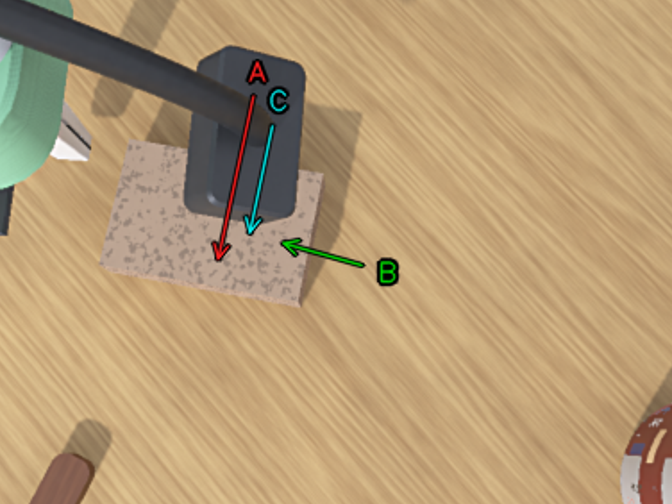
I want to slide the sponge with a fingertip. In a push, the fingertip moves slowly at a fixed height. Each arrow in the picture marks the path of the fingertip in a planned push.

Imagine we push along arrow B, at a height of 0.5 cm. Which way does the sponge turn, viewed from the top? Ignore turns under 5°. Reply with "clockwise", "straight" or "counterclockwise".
straight
